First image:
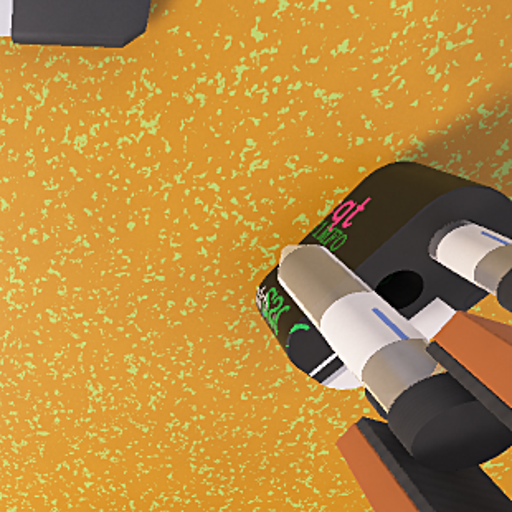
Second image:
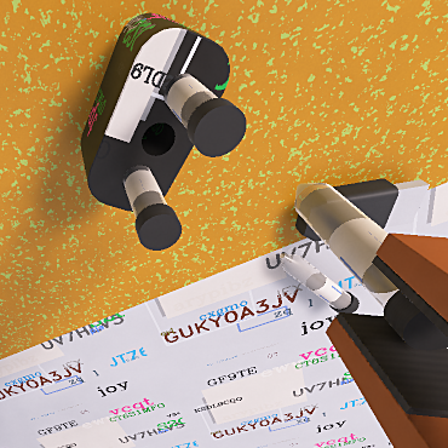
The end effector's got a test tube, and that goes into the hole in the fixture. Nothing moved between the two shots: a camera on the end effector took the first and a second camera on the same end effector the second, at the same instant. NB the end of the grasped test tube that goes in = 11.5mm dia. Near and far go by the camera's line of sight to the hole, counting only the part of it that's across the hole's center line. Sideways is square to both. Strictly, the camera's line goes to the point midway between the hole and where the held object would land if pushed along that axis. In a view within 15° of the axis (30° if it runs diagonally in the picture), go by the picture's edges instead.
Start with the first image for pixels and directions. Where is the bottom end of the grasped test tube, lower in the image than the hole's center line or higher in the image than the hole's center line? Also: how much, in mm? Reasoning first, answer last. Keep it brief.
Leading end at (287, 251), hole at (398, 290)
Gap along the axis ≈ 24.5 mm
Pushed straight in, it lands at (262, 224)
Its miss has a component of 60.9 px toward the top of the picture
Scale that way ≈ 3.6 px/mm
Offset = 60.9 / 3.6 = 16.9 mm
=> 16.9 mm higher
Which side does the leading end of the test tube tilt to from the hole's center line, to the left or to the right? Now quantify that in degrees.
5° left
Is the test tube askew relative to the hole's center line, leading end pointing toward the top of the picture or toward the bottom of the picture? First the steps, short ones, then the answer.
Leading end at (287, 251)
50 mm back along its center line: (396, 363)
If it were straight, that would be at (376, 340)
The difference has a component of 23.9 px toward the bottom of the picture
At about 5.66 px/mm, that's 23.9 / 5.66 = 4.2 mm
Its back end leans asin(4.2 / 50) = 5° that way, so its leading end points toward the top of the picture
=> Up
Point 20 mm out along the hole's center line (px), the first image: (434, 318)
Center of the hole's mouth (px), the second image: (158, 139)
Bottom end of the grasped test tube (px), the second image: (301, 187)
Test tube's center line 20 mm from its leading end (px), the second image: (328, 214)
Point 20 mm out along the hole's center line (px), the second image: (171, 161)
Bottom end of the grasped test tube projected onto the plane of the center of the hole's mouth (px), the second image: (269, 158)
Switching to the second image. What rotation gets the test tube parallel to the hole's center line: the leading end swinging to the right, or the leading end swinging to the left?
Left
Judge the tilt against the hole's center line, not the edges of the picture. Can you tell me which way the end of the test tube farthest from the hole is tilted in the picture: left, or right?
Left
